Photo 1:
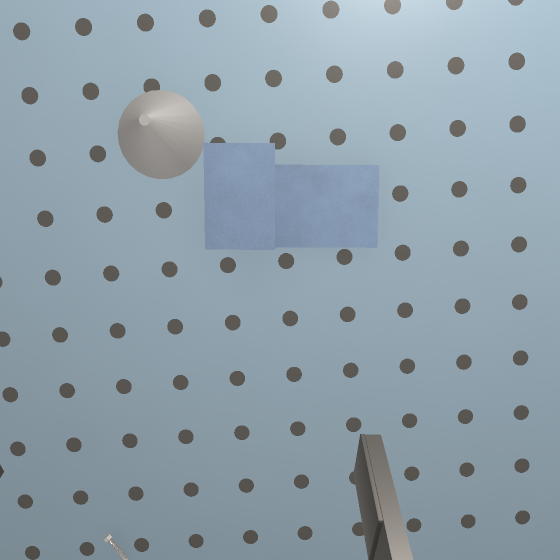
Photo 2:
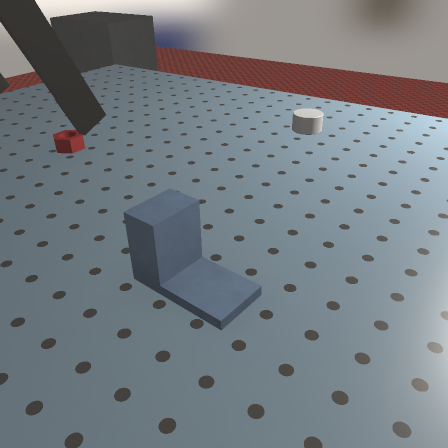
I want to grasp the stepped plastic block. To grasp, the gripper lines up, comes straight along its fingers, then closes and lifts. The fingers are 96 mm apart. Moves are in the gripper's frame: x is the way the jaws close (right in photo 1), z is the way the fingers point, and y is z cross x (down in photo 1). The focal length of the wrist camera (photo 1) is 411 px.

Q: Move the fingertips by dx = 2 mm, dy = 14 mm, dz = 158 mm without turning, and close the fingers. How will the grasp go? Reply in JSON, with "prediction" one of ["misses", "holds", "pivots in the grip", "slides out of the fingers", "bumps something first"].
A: {"prediction": "holds"}

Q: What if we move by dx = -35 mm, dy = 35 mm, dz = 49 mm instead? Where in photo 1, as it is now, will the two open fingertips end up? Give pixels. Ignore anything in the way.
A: (7, 403) and (242, 405)

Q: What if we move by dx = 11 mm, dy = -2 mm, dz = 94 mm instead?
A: (139, 271) and (348, 273)
